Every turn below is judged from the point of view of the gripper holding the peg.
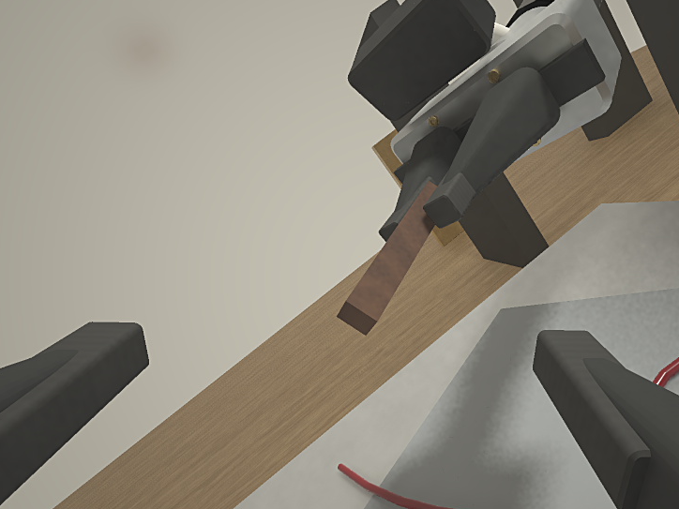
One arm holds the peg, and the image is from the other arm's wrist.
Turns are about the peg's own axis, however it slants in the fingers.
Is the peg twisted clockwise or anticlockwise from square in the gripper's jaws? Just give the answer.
Clockwise
